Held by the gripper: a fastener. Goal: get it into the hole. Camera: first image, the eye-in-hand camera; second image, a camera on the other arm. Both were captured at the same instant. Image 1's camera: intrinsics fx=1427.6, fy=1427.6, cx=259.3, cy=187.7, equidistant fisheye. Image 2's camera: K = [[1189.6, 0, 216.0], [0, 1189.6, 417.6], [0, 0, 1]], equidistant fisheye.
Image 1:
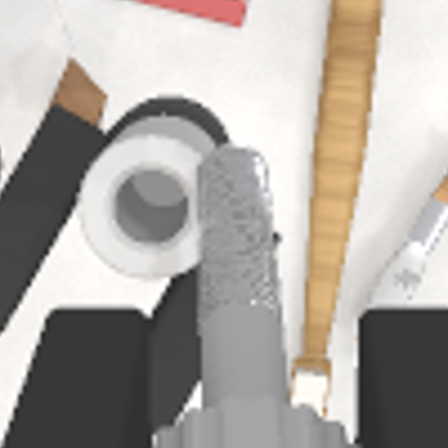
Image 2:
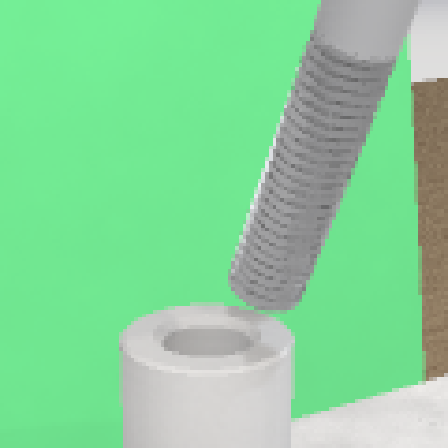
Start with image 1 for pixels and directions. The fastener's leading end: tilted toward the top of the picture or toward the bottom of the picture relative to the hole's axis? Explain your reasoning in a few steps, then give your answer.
Leading end at [232, 172]
30 mm back along its center line: [242, 337]
If it were straight, that would be at [234, 206]
The difference has a component of 135.9 px toward the bottom of the picture
At about 10.77 px/mm, that's 135.9 / 10.77 = 12.6 mm
Its rear end leans asin(12.6 / 30) = 25° that way, so its leading end points toward the top of the picture
Answer: Up
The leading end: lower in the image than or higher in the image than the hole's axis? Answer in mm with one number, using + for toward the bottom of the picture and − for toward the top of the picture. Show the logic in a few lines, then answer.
Leading end at [232, 172], hole at [150, 208]
Gap along the axis ≈ 1.7 mm
Pushed straight in, it lands at [232, 170]
Its miss has a component of 37.4 px toward the top of the picture
Scale that way ≈ 8.87 px/mm
Offset = 37.4 / 8.87 = 4.2 mm
Answer: -4.2
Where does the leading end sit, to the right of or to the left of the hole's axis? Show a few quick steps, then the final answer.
Leading end at [232, 172], hole at [150, 208]
Gap along the axis ≈ 1.7 mm
Pushed straight in, it lands at [232, 170]
Its miss has a component of 82.2 px to the right
Scale that way ≈ 8.92 px/mm
Offset = 82.2 / 8.92 = 9.2 mm
Answer: Right
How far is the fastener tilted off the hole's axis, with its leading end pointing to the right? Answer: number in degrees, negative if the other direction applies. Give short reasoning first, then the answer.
Leading end at [232, 172]
30 mm back along its center line: [242, 337]
If it were straight, that would be at [234, 206]
The difference has a component of 7.4 px to the right
At about 10.94 px/mm, that's 7.4 / 10.94 = 0.7 mm
Its rear end leans asin(0.7 / 30) = 1° that way, so its leading end points to the left
Answer: -1
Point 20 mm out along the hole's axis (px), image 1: [140, 234]
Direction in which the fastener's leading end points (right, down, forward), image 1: [-0.05, -0.52, 0.85]
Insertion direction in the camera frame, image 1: [-0.03, -0.11, 0.99]
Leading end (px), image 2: [264, 287]
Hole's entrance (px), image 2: [207, 334]
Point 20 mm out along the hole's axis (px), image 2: [207, 126]
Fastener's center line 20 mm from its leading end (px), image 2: [324, 125]
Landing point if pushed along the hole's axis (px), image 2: [264, 302]
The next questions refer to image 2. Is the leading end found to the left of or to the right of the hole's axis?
Right
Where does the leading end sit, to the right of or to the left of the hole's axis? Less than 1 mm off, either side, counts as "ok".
Right
